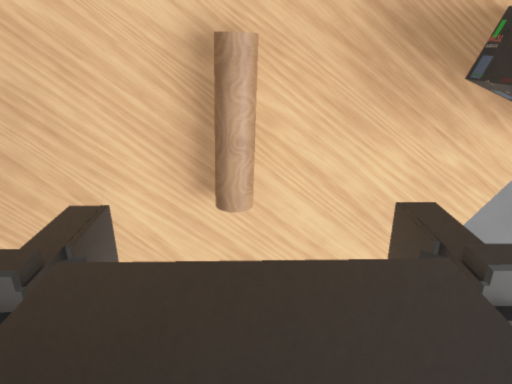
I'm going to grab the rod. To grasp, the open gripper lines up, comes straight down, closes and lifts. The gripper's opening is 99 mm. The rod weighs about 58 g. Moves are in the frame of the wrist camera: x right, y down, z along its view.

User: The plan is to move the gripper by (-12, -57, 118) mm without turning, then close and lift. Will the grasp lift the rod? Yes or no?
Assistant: No

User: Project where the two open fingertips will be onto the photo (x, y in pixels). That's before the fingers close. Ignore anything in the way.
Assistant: (164, 130) and (309, 128)

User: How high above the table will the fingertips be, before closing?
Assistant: 42 mm
